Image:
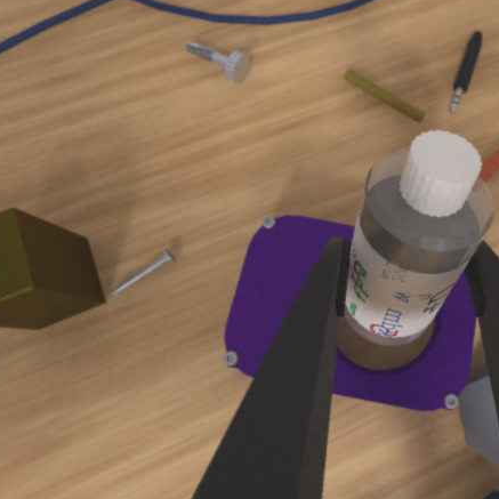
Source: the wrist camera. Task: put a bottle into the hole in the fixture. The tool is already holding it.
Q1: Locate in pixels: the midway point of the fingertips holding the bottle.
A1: [405, 244]
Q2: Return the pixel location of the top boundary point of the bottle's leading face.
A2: [384, 268]
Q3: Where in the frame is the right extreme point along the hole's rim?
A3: [436, 313]
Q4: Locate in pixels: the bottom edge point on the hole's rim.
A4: [381, 370]
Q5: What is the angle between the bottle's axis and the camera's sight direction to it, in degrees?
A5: 29°
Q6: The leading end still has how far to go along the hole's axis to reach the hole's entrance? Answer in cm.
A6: Can't tell exactly from nearly end-on: about 0.8 to 2.6 cm. A look from the side would help.
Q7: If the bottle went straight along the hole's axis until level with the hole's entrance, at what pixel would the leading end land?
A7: [385, 306]
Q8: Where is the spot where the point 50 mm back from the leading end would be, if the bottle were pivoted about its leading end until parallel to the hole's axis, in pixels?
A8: [395, 280]
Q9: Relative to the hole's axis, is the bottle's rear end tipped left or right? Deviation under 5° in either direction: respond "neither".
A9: right
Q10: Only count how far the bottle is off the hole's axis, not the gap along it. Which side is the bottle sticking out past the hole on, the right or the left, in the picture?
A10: right
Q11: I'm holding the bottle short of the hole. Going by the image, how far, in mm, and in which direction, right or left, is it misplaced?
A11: 1 mm, right
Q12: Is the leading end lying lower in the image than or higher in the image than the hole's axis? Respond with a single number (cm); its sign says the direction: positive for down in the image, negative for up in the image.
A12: -0.3
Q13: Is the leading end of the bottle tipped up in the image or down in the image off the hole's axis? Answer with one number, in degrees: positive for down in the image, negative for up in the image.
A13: 20
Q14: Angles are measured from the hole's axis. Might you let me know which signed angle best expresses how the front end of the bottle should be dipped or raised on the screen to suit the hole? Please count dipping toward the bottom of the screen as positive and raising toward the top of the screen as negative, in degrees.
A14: -20°
